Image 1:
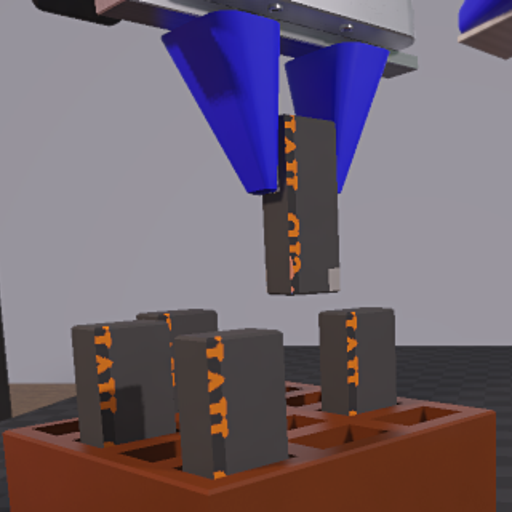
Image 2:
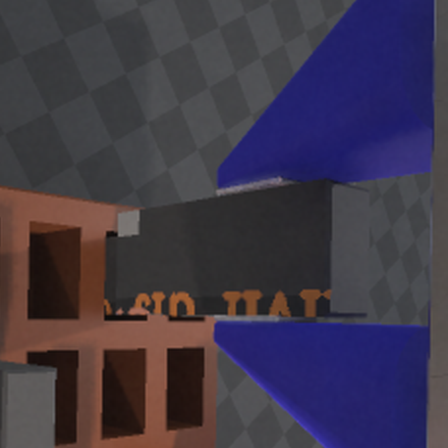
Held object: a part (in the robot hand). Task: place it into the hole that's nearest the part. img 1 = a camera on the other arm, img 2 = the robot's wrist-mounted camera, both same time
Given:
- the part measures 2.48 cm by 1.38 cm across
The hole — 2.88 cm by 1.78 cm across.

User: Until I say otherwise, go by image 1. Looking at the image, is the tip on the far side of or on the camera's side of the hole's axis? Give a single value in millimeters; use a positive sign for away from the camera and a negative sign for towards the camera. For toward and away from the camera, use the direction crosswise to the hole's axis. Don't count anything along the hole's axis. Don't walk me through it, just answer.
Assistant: +0.6

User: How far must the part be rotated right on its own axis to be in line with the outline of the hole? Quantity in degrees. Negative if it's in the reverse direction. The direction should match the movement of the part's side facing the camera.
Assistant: 0

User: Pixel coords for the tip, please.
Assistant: (304, 293)

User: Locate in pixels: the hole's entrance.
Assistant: (309, 398)

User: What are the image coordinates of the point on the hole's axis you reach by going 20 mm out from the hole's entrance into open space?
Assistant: (307, 347)

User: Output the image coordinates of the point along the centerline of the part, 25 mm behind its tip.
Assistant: (301, 226)

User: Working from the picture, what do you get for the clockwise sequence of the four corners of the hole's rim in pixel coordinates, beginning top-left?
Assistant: (264, 401), (320, 391), (352, 395), (296, 407)

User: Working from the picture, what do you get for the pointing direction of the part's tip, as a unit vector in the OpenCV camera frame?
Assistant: [0.01, 0.99, 0.16]

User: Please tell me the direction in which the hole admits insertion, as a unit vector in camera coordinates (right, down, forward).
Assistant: [0.02, 0.99, 0.17]

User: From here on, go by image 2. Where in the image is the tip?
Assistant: (136, 265)

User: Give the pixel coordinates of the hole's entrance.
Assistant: (55, 271)

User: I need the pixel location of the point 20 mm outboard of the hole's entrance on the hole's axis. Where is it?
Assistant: (93, 269)

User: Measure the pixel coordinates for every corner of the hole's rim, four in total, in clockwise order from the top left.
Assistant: (29, 220), (81, 227), (79, 320), (27, 319)

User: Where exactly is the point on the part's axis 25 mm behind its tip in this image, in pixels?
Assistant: (205, 260)

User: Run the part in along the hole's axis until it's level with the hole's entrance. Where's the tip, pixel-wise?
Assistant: (53, 271)

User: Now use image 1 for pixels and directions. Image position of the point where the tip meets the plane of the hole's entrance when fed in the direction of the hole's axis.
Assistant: (308, 398)

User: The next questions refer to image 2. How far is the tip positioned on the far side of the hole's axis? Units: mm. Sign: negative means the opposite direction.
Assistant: -0.7
